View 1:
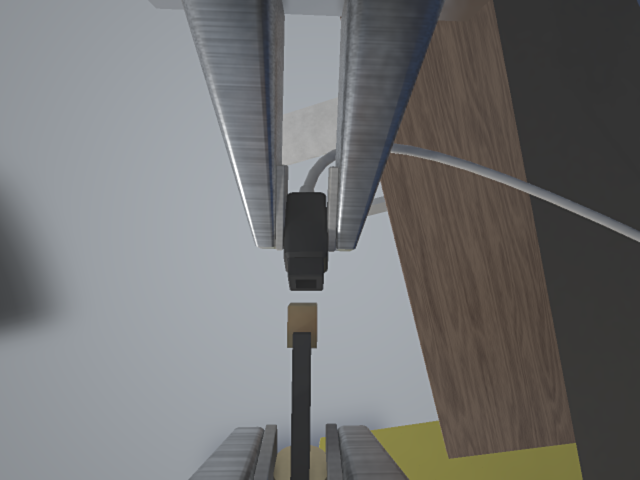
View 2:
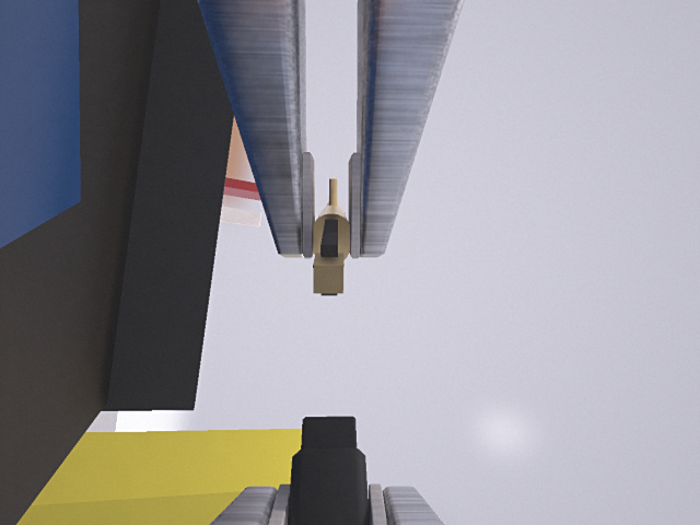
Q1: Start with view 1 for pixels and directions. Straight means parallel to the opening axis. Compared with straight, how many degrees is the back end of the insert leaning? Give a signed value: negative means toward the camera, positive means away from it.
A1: +29°
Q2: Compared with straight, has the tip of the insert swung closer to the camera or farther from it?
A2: closer
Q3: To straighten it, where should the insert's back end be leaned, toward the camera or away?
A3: It should be leaned toward the camera.
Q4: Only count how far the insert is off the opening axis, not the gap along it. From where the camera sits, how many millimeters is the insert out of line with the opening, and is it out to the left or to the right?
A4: 1 mm, to the left
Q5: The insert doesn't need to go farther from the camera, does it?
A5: Yes, it does.
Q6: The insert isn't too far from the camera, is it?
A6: No, it isn't.
